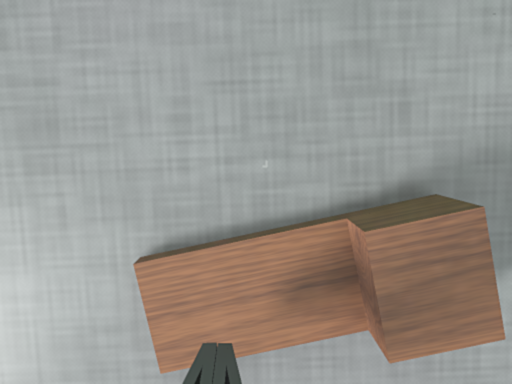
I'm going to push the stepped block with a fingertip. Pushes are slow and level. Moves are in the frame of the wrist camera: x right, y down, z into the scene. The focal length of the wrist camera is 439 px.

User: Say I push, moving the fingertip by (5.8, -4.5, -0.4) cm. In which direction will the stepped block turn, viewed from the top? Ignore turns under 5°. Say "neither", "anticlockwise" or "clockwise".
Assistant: clockwise

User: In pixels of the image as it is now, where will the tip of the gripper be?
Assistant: (399, 220)

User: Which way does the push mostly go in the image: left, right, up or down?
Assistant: right

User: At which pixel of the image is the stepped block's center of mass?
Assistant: (350, 279)
